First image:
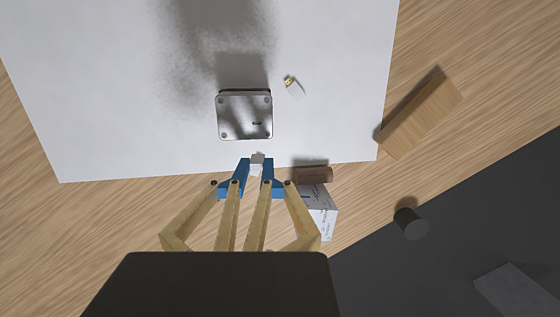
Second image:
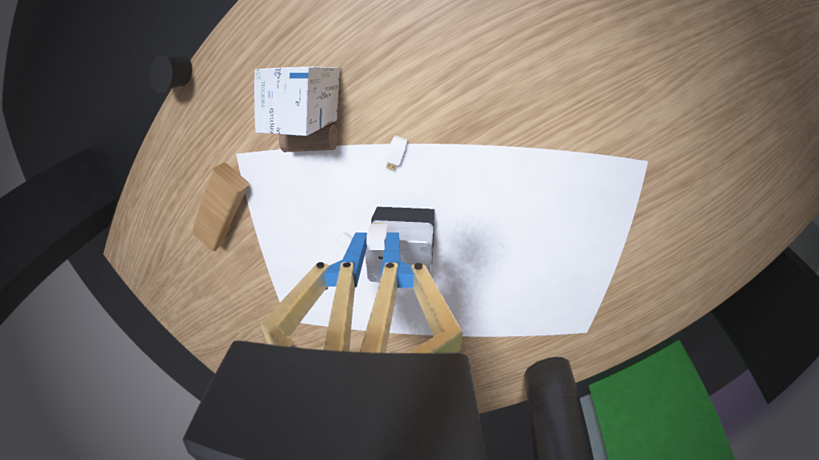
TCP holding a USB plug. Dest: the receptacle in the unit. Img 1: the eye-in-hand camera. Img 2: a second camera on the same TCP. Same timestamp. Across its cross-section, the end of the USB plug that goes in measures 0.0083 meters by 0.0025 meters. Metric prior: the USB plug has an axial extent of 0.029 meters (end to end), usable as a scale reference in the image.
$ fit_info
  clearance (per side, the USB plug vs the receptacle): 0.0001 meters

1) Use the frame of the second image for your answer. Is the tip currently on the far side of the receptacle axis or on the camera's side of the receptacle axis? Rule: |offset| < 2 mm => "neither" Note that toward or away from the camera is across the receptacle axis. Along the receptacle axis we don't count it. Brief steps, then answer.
The second image: tip at (379, 224), receptacle at (383, 257)
The first image: tip at (259, 154), receptacle at (256, 123)
Let g be the gap along the axis, d the offset away from the second image's camera, and s the offset to the right in the second image
s ≈ -11.5 mm
In the second image it looks -22.7 mm out along the axis: 0.6 g + 0.8 d + 0.03 s = -22.7
In the first image it looks 31.7 mm out along the axis: 0.24 g - 0.93 d - 0.28 s = 31.7
Solving: g = 2.7 mm, d = -29.9 mm
Answer: camera's side
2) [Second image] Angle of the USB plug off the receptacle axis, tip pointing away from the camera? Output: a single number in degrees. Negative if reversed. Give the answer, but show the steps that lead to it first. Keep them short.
If it were straight, the USB plug would be seen about 31° from end-on
It's seen about 29° from end-on
Its tail end leans 31 - 29 = 2° towards the camera, so its tip points away from the camera
Answer: 2
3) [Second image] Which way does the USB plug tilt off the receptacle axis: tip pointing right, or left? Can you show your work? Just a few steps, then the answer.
Tip at (379, 224)
20 mm back along its center line: (377, 238)
If it were straight, that would be at (374, 238)
The difference has a component of 2.8 px right
At about 1.48 px/mm, that's 2.8 / 1.48 = 1.9 mm
Its tail end leans asin(1.9 / 20) = 5° that way, so its tip points left
Answer: left
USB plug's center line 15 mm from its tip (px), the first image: (257, 160)
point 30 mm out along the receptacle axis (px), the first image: (256, 131)
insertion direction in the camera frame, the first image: [-0.11, -0.37, 0.92]
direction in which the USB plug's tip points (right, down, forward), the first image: [0.00, -0.38, 0.93]
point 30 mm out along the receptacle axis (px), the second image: (376, 281)
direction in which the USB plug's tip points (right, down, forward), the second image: [0.00, -0.49, 0.87]
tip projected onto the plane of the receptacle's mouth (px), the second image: (380, 222)
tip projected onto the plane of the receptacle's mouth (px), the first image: (259, 153)
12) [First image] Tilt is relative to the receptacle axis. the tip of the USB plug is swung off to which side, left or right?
right
